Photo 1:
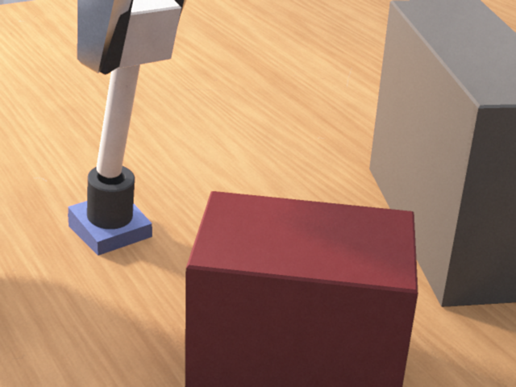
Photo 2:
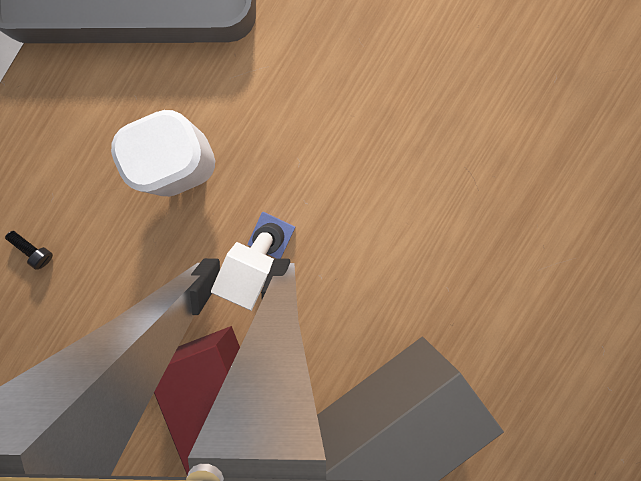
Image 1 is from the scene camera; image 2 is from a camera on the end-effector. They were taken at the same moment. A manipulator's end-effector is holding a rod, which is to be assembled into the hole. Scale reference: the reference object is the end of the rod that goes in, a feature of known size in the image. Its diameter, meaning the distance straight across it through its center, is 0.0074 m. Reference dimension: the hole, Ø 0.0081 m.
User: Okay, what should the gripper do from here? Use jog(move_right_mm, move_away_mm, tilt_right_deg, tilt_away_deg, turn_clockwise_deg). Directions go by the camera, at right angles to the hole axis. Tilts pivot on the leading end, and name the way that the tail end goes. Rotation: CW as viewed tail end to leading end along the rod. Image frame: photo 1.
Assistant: jog(0.9, -0.2, -6, 4, 0)
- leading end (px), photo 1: [108, 171]
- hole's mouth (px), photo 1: [111, 176]
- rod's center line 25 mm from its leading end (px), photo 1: [119, 104]
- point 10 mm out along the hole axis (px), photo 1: [112, 149]
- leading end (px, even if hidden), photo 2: [265, 239]
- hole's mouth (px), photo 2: [266, 240]
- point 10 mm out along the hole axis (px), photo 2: [263, 243]
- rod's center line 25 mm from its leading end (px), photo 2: [256, 254]
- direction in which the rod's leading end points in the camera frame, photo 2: [0.04, -0.26, 0.96]
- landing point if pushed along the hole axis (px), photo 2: [265, 238]
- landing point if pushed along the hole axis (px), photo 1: [108, 175]
